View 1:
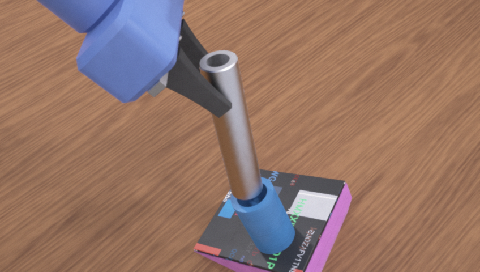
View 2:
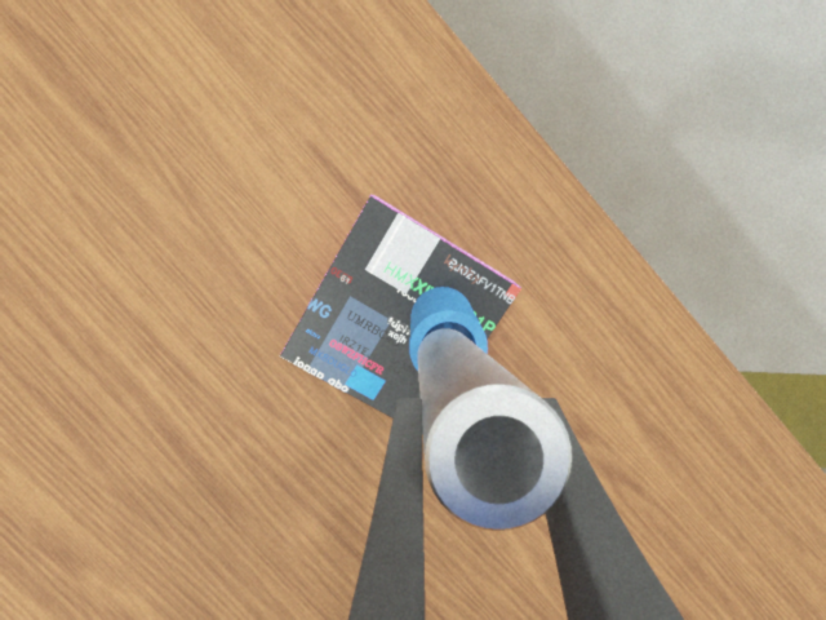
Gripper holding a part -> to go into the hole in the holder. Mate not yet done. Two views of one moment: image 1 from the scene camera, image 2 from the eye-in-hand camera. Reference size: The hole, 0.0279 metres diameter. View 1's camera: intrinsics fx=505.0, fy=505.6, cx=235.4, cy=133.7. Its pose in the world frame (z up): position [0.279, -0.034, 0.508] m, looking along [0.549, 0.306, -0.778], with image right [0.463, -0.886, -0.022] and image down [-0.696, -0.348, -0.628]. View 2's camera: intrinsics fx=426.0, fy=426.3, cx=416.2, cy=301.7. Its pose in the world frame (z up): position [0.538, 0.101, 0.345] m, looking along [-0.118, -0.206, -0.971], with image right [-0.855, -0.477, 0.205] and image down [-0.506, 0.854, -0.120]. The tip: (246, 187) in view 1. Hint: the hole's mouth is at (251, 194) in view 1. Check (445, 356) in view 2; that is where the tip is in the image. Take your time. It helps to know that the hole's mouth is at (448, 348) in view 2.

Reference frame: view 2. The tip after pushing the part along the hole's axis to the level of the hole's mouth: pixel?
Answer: (444, 352)

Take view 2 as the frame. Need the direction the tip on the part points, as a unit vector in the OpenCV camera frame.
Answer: [-0.01, -0.02, 1.00]

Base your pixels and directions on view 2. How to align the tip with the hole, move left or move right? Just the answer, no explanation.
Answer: right

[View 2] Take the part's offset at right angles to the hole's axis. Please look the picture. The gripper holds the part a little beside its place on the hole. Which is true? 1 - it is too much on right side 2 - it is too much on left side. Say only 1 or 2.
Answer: 2

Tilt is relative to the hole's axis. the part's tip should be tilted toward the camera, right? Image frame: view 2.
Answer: yes

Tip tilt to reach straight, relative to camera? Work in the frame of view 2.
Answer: 12° toward the camera.

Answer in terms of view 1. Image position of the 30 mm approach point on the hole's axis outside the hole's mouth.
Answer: (238, 170)

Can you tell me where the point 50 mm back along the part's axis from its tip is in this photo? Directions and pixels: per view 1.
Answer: (236, 144)

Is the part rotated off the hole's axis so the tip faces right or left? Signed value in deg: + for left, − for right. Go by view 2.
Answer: 3

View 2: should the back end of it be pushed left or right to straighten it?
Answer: left

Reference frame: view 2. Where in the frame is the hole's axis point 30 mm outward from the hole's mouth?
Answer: (453, 371)

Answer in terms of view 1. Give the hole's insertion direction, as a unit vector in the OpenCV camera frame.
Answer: [0.37, 0.71, 0.59]

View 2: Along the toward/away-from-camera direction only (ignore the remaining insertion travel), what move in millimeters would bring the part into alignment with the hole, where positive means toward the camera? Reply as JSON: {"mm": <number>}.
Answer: {"mm": 1.4}

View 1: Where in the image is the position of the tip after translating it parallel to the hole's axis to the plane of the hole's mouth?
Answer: (249, 193)

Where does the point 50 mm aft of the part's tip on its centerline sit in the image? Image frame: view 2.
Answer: (456, 377)

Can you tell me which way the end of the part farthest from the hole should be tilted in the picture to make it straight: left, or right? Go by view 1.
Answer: Left

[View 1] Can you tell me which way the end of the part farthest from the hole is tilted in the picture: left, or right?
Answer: Right
